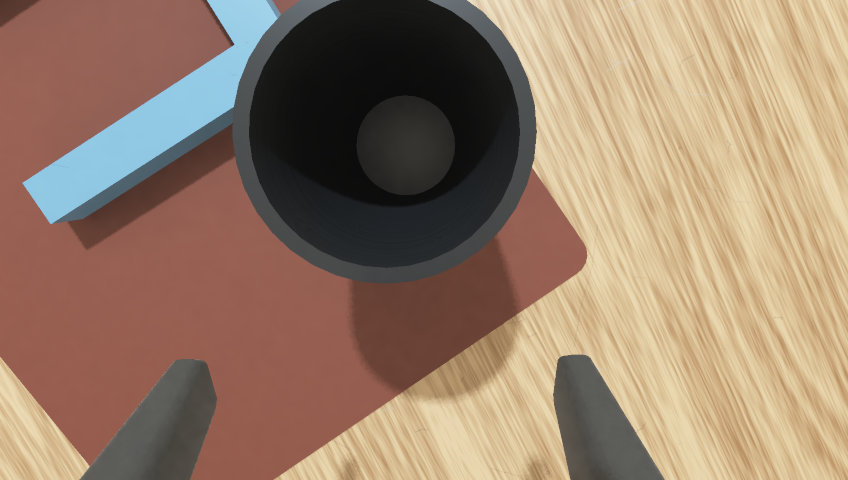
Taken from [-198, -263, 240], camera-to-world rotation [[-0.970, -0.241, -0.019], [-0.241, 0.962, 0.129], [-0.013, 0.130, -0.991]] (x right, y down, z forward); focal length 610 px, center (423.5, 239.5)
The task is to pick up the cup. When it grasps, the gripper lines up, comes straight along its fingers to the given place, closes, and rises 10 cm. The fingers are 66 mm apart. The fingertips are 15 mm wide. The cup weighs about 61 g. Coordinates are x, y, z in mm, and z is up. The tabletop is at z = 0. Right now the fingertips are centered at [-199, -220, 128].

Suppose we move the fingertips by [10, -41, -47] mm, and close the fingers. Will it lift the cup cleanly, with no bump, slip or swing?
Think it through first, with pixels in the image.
Open fingertips: [270, 159] and [523, 155]
Their height above the table: 80 mm
Way in: clear.
The fingers overlap it by 37 mm from their tips.
Width at the pads: 58 mm
Once gripped, the pads press on it about 10° from head-on.
Weight: about 61 g
Center of mass: [398, 141]
The pads can hold that.
Answer: Yes.
